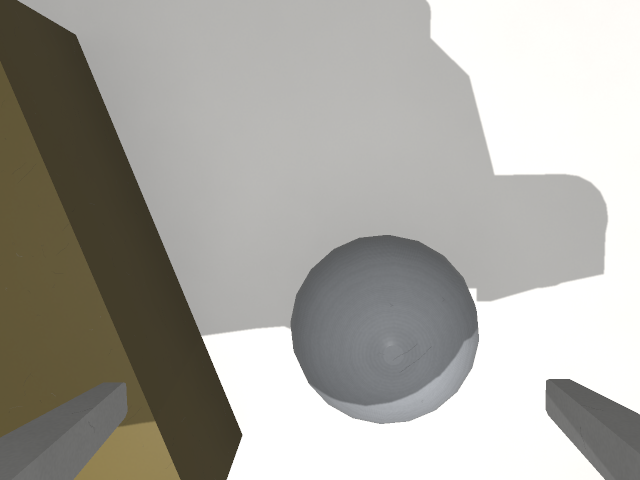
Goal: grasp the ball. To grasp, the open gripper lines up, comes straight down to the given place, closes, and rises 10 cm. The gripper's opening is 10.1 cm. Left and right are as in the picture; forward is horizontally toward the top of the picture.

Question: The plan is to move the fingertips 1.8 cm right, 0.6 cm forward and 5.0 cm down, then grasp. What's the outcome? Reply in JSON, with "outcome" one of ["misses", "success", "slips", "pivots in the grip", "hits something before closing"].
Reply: {"outcome": "success"}

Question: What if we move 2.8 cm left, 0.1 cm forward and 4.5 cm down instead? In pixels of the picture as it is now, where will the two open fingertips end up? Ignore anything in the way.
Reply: (93, 339) and (403, 336)

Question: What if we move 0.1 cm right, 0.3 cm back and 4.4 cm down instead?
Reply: (181, 354) and (494, 351)

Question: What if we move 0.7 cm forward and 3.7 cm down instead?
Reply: (170, 328) and (499, 324)

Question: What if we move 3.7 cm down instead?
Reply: (170, 351) and (499, 348)

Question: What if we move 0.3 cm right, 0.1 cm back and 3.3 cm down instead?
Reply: (176, 360) and (513, 357)
